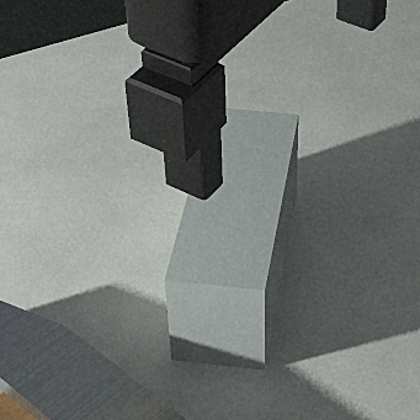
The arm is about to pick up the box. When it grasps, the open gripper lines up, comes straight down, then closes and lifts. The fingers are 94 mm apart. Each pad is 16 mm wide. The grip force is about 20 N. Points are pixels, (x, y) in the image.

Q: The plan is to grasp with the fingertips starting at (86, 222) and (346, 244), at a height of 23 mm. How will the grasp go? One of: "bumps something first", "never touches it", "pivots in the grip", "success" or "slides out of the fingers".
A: success
